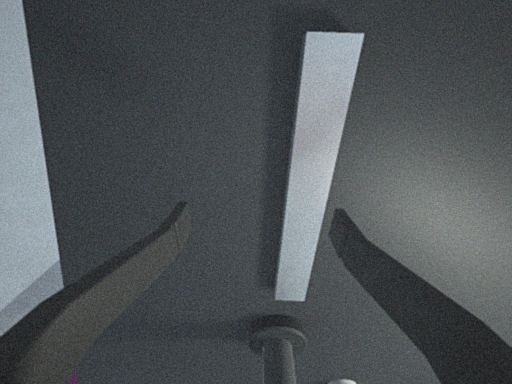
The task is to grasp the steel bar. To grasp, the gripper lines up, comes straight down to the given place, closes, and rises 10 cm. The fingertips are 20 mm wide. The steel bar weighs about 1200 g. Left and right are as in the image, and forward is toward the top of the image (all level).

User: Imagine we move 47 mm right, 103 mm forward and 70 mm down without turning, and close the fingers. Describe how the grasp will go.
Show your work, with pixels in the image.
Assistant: Open fingertips: [269, 27] and [397, 33]
Their height above the table: 10 mm
Way in: clear.
The fingers overlap it by 5 mm from their tips.
Width at the pads: 36 mm
Once gripped, the pads press on it head-on.
Weight: about 1200 g
Center of mass: [303, 206], 134 mm horizontally from the middle of where it's gripped
That's more twist than the pads can resist.
Answer: It swings in the fingers, since they grip too far from its center of mass.

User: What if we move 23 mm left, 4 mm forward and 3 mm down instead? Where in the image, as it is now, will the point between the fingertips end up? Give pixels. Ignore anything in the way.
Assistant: [223, 209]

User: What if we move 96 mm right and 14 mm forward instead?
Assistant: [431, 201]
